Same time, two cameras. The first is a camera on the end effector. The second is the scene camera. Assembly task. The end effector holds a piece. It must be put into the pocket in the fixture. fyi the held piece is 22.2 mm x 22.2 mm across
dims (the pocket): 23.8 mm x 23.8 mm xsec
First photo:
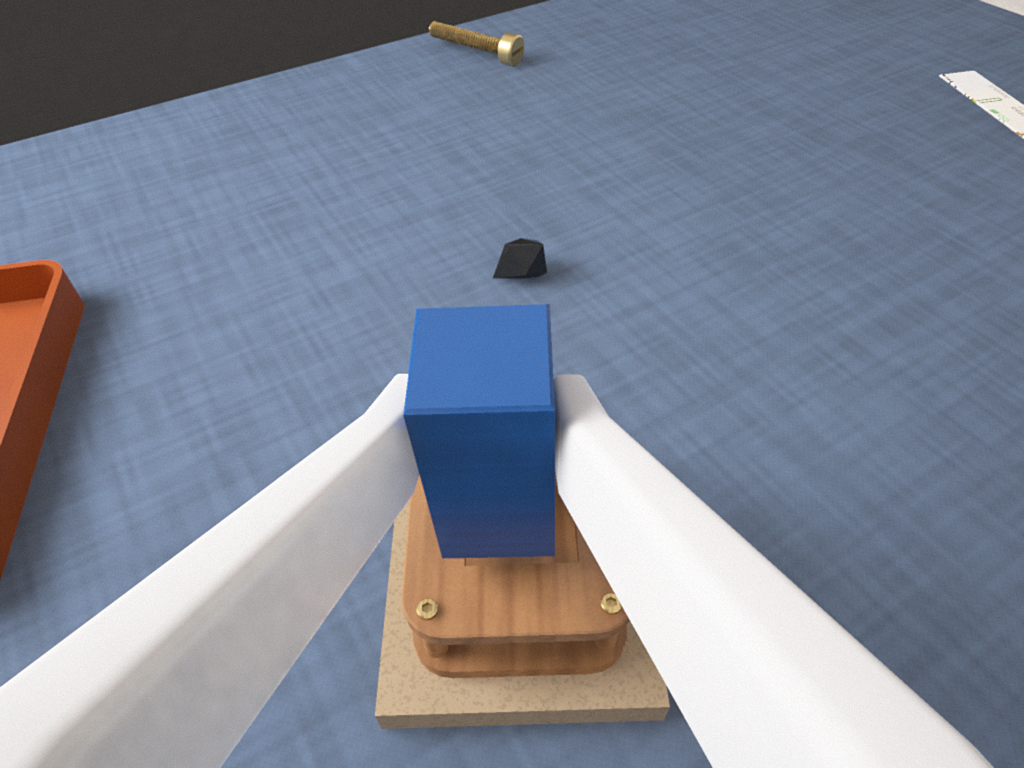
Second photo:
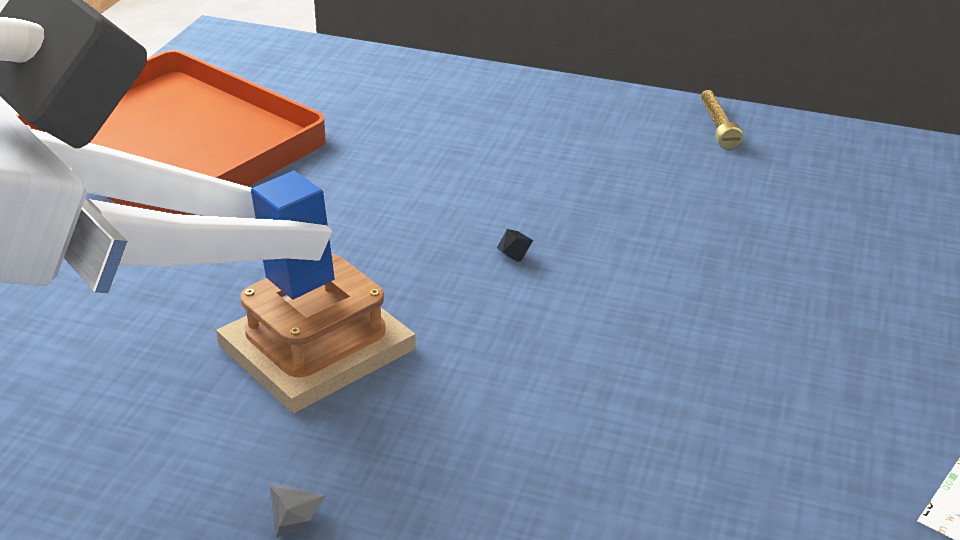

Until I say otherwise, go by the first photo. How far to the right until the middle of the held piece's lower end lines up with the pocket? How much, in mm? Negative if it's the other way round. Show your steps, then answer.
Tip at (499, 509), pocket at (520, 514)
Gap along the axis ≈ 7.5 mm
Pushed straight in, it lands at (500, 527)
Its miss has a component of 20.2 px to the left
Scale that way ≈ 4.62 px/mm
Offset = 20.2 / 4.62 = 4.4 mm
Answer: 4.4

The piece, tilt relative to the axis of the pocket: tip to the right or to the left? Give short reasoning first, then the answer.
Tip at (499, 509)
30 mm back along its center line: (488, 422)
If it were straight, that would be at (493, 417)
The difference has a component of 5.0 px to the left
At about 5.72 px/mm, that's 5.0 / 5.72 = 0.9 mm
Its back end leans asin(0.9 / 30) = 2° that way, so its tip points to the right
Answer: Right

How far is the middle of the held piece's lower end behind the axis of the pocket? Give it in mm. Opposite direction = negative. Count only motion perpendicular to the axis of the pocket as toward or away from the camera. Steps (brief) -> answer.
The first photo: tip at (499, 509), pocket at (520, 514)
The second photo: tip at (300, 279), pocket at (313, 294)
Let g be the gap along the axis, d the offset away from the first photo's camera, and s the offset to the right in the first photo
s ≈ -4.4 mm
In the first photo it looks 1.1 mm out along the axis: 0.52 g + 0.85 d + 0.02 s = 1.1
In the second photo it looks 7.2 mm out along the axis: 0.8 g + 0.32 d - 0.51 s = 7.2
Solving: g = 7.5 mm, d = -3.2 mm
Answer: -3.2

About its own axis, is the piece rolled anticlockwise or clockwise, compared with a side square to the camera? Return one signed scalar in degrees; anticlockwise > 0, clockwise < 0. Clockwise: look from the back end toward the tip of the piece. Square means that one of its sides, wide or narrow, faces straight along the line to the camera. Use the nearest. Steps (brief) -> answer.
Across its tip, its midline runs from (449, 510) to (550, 508)
Square to the camera, that would run from (449, 515) to (549, 502)
So it's rolled about 7° clockwise
Answer: -7

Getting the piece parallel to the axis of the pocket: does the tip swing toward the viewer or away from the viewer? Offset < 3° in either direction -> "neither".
neither

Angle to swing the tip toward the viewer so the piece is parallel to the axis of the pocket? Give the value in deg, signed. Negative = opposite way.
2
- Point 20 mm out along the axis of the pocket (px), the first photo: (519, 460)
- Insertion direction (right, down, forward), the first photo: [0.02, 0.67, 0.74]
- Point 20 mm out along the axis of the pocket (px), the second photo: (310, 258)
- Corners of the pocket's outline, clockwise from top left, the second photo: (276, 292), (319, 272), (350, 296), (306, 317)
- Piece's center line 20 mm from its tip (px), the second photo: (294, 242)
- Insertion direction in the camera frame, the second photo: [-0.01, 0.81, 0.59]
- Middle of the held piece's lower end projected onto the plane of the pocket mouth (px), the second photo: (301, 293)

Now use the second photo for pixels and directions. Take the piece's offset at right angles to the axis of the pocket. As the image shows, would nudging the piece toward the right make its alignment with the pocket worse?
No

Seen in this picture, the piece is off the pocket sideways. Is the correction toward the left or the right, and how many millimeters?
Toward the right, 5.0 mm
